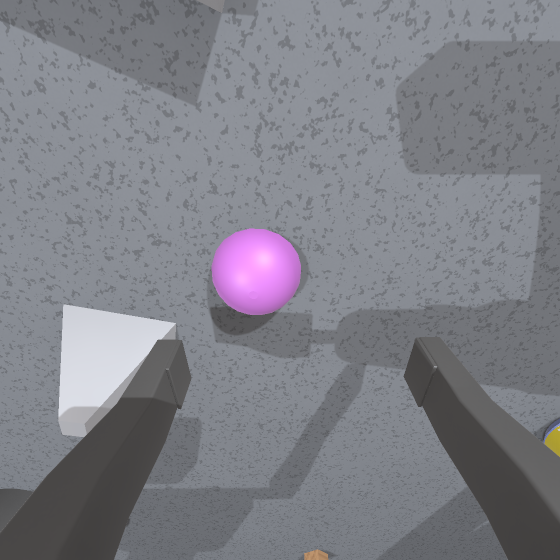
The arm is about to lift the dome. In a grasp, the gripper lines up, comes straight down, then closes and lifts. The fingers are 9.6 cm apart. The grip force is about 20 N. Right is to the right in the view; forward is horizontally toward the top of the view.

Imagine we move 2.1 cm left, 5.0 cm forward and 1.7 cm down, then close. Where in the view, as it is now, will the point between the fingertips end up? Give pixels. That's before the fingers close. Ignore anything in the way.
[245, 234]

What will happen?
It slips out of the fingers as they lift.
